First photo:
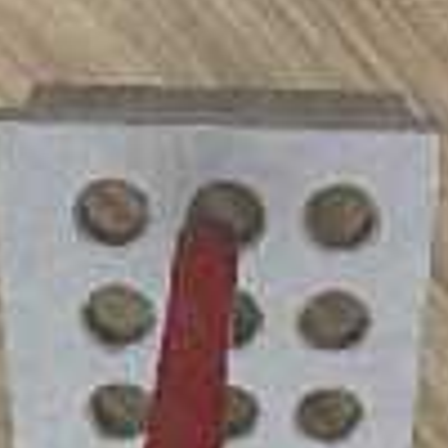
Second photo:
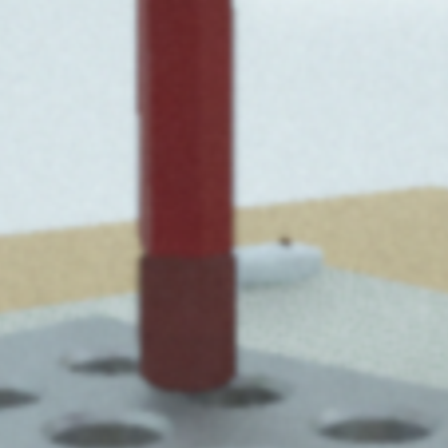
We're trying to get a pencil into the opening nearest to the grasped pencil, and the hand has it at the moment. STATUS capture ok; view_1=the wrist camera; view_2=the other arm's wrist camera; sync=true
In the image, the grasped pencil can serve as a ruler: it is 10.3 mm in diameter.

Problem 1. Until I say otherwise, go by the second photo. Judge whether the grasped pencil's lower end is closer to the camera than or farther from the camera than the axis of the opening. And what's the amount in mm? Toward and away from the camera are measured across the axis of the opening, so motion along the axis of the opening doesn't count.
0.7 mm closer
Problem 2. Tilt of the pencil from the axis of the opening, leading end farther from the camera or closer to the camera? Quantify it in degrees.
0 degrees
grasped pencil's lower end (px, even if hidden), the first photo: (207, 244)
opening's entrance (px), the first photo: (226, 220)
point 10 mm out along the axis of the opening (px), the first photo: (224, 244)
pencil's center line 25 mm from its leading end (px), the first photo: (200, 311)
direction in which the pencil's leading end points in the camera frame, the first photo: [0.00, -0.55, 0.84]
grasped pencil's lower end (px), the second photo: (188, 382)
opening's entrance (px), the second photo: (234, 390)
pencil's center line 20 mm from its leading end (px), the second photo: (186, 190)
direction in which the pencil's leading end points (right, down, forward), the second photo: [0.01, 0.99, 0.16]
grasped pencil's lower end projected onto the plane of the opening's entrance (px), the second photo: (188, 392)
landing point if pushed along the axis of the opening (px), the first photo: (207, 242)
